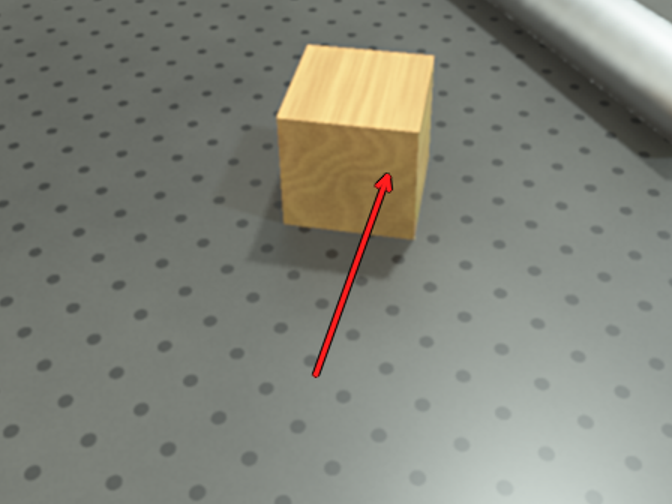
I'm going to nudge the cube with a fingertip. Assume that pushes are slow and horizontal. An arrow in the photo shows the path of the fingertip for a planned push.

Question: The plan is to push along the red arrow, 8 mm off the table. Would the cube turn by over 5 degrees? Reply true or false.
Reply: true
